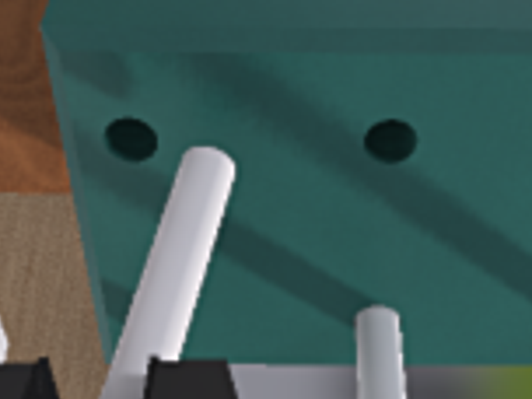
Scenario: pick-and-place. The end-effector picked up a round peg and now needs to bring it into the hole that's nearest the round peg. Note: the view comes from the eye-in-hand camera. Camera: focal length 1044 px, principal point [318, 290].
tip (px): [209, 165]
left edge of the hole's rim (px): [103, 135]
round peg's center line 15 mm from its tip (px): [172, 277]
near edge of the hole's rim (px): [133, 118]
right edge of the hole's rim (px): [158, 145]
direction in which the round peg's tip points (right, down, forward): [0.18, -0.81, 0.56]
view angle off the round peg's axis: 51 degrees

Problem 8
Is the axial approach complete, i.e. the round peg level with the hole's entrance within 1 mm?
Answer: no
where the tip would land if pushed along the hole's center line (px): [212, 134]
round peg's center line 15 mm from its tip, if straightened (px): [198, 259]

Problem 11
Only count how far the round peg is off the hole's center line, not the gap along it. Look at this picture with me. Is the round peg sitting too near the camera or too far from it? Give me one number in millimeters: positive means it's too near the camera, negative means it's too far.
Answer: +2.8 mm

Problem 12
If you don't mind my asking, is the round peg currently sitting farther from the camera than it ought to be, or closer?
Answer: closer

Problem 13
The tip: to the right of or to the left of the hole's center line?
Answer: right

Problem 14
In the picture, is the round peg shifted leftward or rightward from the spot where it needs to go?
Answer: It's shifted rightward.

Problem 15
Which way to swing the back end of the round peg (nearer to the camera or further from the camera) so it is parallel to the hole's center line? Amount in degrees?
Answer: 13 degrees nearer

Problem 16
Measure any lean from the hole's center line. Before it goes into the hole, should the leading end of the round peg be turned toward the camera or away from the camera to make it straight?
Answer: away

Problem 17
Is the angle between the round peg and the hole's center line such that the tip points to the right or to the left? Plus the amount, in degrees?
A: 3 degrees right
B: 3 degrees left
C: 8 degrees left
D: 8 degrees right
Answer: D
